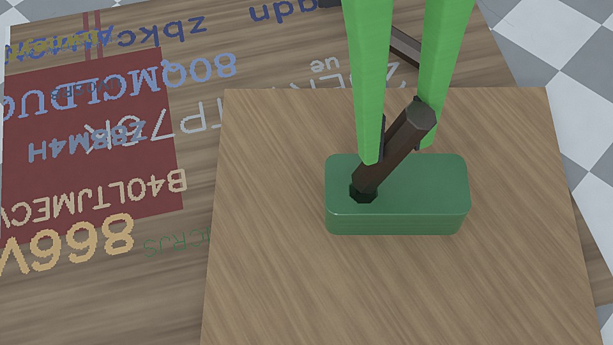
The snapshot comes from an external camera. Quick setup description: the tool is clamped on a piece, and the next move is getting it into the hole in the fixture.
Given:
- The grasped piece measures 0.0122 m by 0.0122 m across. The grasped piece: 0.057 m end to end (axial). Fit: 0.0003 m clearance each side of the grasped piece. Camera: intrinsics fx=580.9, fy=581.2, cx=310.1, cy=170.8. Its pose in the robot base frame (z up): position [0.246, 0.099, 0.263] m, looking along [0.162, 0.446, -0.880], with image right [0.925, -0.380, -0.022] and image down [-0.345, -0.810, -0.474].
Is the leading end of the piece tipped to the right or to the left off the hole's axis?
left
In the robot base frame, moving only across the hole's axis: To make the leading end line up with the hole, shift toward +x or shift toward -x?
-x
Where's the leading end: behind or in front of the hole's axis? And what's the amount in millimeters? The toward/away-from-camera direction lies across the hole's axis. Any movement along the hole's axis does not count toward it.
2.4 mm behind
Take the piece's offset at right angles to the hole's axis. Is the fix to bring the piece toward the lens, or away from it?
Toward the lens, 2.4 mm.
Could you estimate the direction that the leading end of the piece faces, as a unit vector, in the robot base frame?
[-0.28, 0.13, -0.95]
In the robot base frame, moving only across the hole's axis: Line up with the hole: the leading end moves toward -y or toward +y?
-y
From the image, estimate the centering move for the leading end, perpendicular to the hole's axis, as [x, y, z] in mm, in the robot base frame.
[-1.0, -2.2, 0.0]
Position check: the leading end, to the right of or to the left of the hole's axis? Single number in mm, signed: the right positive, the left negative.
-0.3
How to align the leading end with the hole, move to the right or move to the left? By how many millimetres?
0.3 mm right
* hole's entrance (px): x=363, y=190
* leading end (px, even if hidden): x=364, y=181
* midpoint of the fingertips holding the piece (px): x=395, y=151
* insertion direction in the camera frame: [0.02, 0.47, 0.88]
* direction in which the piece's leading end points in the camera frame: [-0.29, 0.44, 0.85]
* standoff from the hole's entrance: 4.0 mm
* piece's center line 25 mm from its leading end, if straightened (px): x=367, y=153
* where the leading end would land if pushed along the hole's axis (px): x=363, y=185
